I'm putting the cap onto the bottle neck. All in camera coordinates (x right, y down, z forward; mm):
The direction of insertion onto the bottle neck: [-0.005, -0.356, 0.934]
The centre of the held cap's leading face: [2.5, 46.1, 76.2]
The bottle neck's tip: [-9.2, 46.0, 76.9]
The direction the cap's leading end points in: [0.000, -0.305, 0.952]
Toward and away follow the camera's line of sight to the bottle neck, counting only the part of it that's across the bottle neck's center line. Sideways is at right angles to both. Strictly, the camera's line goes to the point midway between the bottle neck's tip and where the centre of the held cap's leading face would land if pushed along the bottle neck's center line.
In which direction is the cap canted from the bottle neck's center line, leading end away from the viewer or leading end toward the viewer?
away
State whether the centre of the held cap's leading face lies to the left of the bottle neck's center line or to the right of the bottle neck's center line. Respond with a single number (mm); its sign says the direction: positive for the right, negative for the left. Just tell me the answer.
12
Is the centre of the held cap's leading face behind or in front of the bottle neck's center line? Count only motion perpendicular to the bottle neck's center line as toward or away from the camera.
in front
